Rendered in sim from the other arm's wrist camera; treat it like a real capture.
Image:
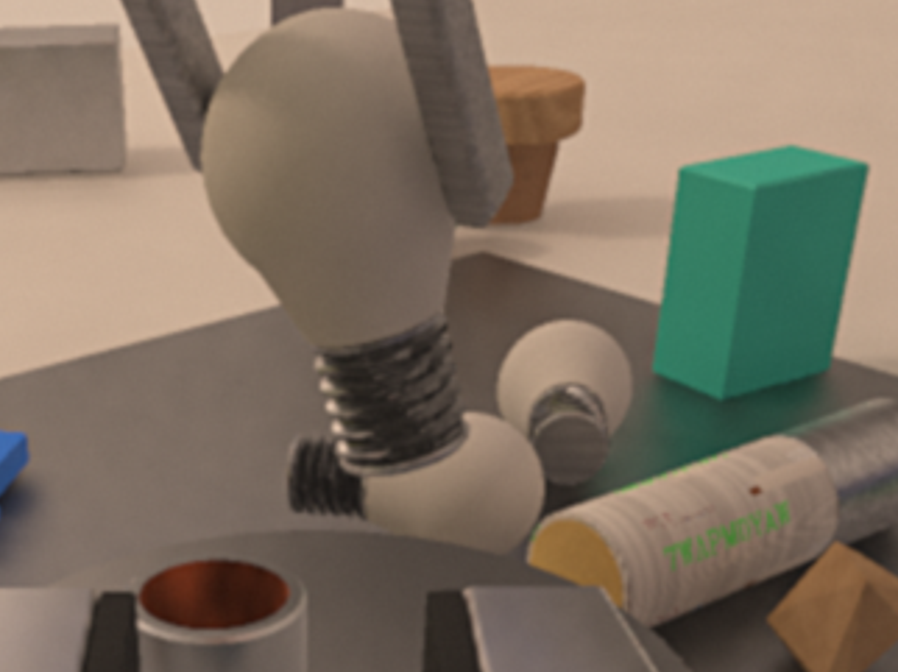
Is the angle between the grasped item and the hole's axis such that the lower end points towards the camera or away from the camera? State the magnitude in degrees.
2° towards

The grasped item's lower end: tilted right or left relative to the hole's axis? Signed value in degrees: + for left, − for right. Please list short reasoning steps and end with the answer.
Lower end at (404, 449)
30 mm back along its center line: (322, 97)
If it were straight, that would be at (419, 84)
The difference has a component of 96.8 px left
At about 12.92 px/mm, that's 96.8 / 12.92 = 7.5 mm
Its back end leans asin(7.5 / 30) = 14° that way, so its lower end points right
So: -14

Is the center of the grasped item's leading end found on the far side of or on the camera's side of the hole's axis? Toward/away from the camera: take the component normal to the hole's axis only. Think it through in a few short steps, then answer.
Lower end at (404, 449), hole at (213, 593)
Gap along the axis ≈ 9.5 mm
Pushed straight in, it lands at (400, 547)
Its miss has a component of 46.0 px away from the camera
Scale that way ≈ 5.14 px/mm
Offset = 46.0 / 5.14 = 8.9 mm
So: far side

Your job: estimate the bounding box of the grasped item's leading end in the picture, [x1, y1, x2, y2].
[341, 421, 469, 479]

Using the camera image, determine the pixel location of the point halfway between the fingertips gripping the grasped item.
(350, 191)

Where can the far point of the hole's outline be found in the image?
(217, 559)

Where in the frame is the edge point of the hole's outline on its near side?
(209, 630)

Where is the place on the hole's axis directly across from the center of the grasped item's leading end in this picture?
(210, 492)
